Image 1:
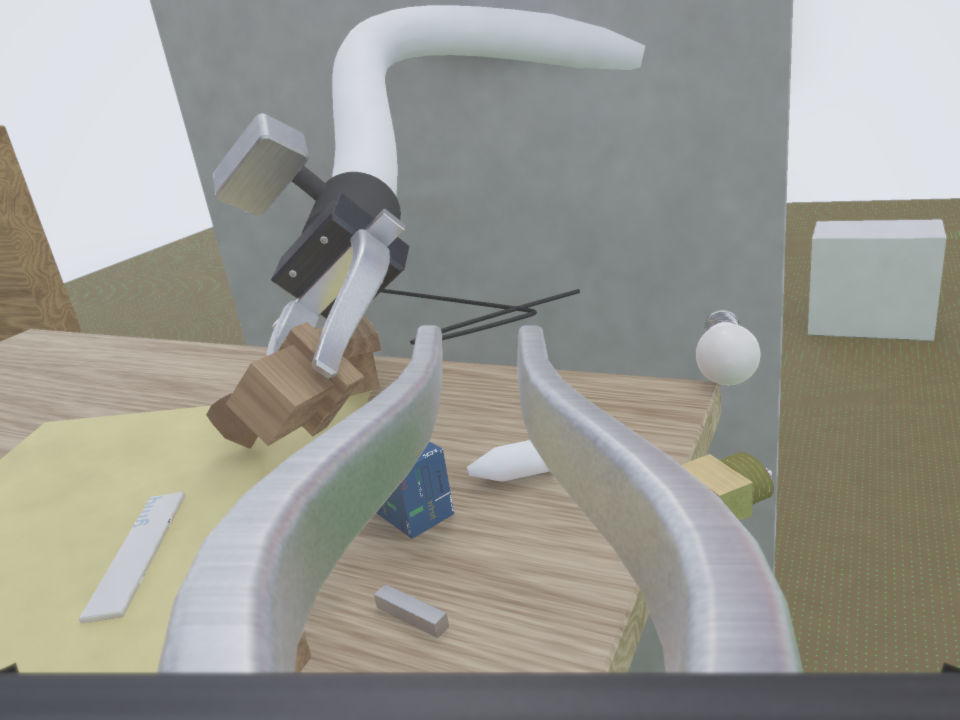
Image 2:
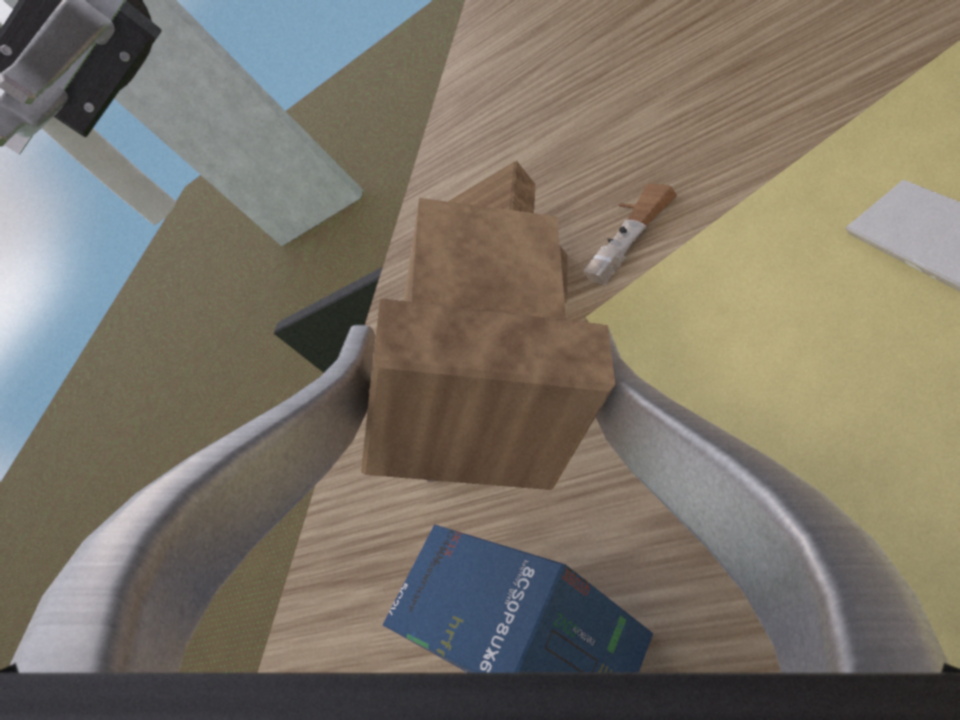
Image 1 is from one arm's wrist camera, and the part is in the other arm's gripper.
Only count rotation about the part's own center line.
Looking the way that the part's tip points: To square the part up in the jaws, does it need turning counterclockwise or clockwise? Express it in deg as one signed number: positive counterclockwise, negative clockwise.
10
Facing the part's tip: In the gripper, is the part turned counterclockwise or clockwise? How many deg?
Counterclockwise, 10°
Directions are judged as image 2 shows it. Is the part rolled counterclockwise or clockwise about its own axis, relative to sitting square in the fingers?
Clockwise
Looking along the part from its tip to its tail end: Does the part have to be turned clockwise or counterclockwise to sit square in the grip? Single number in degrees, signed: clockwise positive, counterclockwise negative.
10
